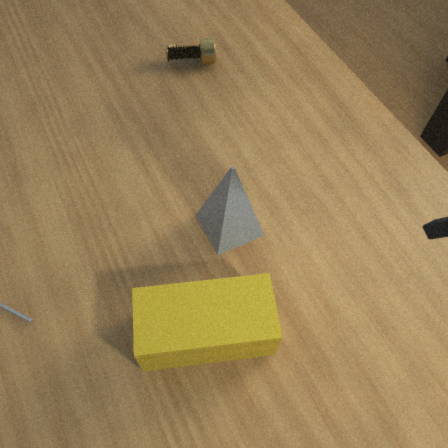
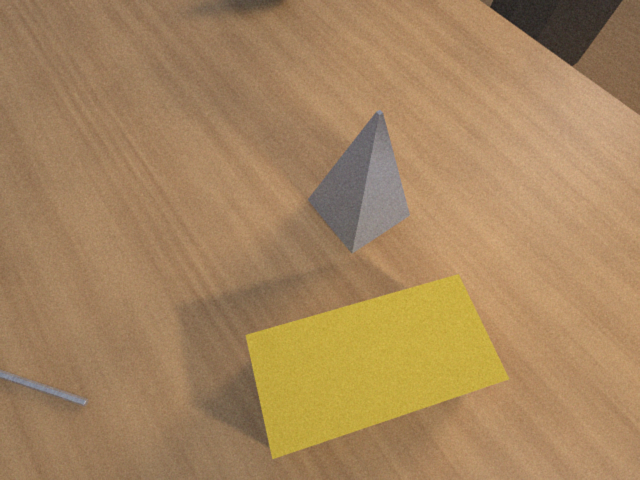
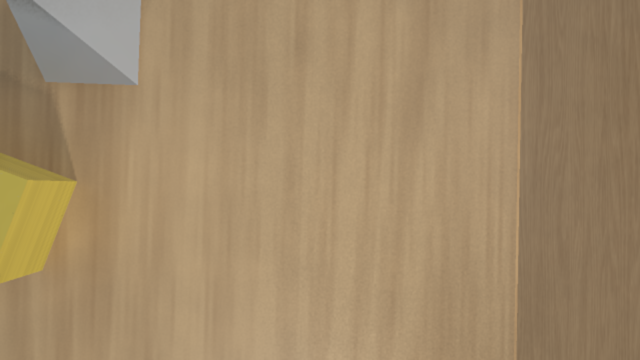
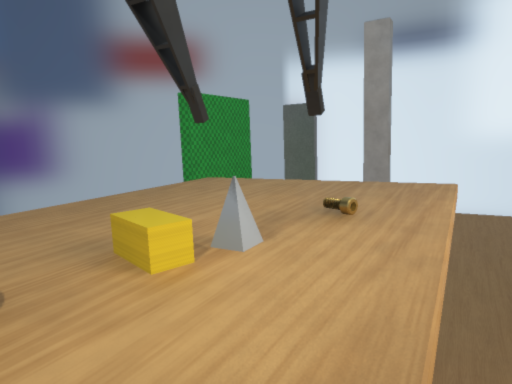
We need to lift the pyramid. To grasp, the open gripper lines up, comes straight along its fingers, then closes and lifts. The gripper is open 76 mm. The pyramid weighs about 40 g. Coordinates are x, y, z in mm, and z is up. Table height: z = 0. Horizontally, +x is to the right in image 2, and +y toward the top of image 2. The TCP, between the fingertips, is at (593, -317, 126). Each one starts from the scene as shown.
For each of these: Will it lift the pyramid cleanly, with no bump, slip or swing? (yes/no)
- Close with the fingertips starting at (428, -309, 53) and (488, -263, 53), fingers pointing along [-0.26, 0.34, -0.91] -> yes
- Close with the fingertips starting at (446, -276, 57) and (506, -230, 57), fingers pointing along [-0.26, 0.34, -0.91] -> no
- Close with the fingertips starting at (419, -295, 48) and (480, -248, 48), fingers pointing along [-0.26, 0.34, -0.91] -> no
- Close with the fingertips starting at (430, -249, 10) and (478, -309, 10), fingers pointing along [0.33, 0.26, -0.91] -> yes
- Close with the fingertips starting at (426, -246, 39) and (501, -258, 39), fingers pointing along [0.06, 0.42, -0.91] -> no
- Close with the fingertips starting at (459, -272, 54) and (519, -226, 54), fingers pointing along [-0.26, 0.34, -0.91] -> no
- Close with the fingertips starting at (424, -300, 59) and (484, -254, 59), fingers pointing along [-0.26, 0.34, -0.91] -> yes
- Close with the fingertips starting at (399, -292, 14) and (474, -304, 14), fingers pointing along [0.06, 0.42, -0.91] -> no
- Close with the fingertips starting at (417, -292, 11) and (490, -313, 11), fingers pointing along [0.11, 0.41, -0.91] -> no
